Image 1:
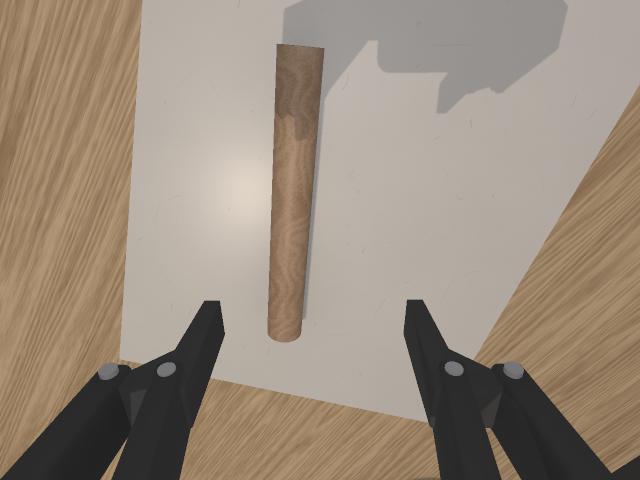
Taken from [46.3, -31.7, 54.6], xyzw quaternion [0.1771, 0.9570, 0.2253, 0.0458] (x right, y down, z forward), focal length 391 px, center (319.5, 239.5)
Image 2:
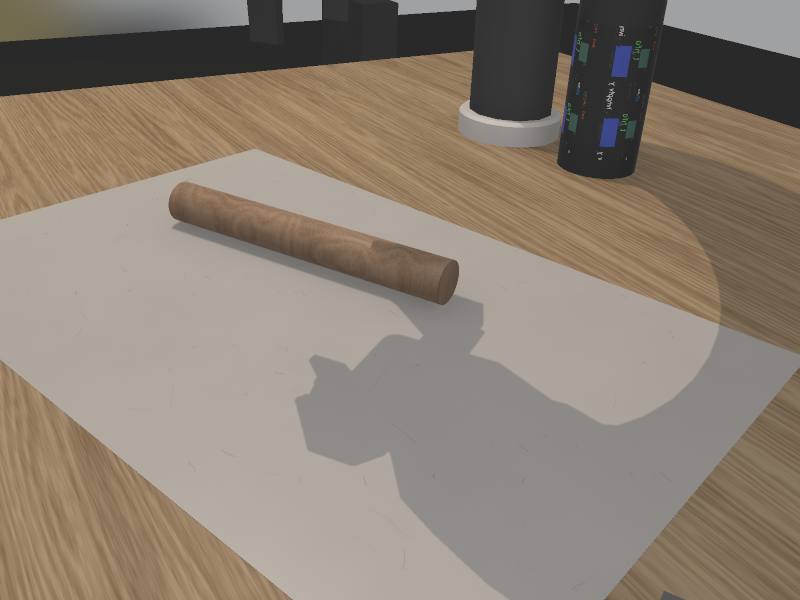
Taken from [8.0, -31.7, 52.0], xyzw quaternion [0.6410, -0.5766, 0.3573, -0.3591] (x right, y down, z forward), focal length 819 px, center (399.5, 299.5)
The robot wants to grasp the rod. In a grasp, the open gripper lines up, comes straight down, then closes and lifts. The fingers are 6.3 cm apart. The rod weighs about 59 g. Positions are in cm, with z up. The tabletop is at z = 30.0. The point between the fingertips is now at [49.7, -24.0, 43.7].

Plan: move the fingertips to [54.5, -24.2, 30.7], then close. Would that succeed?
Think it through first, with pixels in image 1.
Open fingertips: [201, 212] and [296, 212]
Their height above the table: 0.7 cm
Way in: a finger hits the rod at [294, 212].
Answer: No
